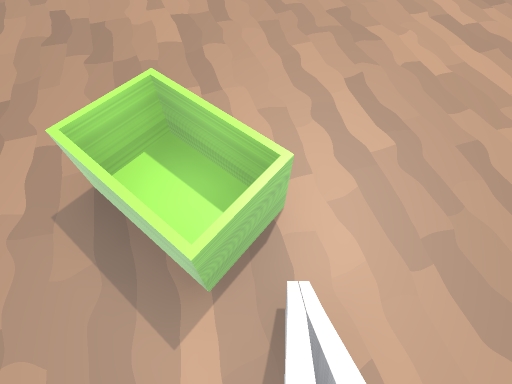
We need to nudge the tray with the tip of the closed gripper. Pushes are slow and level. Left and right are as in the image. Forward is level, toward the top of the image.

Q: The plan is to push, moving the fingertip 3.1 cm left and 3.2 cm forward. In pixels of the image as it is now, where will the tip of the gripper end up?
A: (229, 233)

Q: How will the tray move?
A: It slides along with almost no turn.
